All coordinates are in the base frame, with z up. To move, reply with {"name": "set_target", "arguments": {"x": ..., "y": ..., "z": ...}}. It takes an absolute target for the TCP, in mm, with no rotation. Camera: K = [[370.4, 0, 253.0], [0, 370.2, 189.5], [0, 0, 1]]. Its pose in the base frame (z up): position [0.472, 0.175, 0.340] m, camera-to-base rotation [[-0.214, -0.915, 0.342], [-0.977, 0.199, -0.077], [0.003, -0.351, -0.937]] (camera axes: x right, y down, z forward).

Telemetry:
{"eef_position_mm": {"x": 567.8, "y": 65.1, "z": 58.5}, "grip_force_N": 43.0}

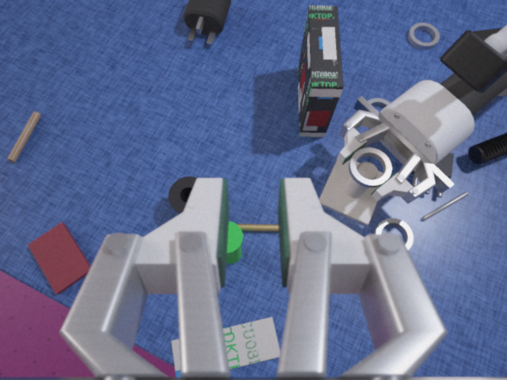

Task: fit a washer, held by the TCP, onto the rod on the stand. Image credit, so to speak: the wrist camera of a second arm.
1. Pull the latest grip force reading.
43.0 N
